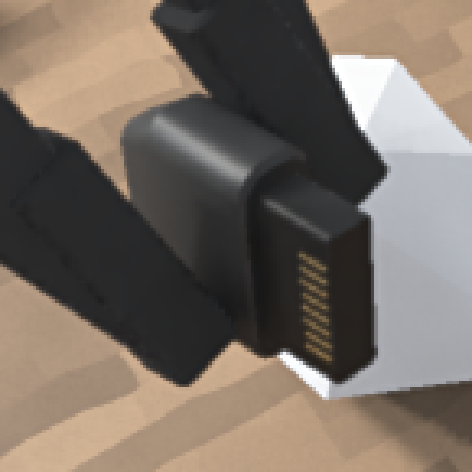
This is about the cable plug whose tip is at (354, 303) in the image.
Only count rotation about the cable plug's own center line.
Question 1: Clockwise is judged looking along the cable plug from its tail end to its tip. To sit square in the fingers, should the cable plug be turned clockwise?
yes
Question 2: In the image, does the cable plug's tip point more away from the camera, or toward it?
toward
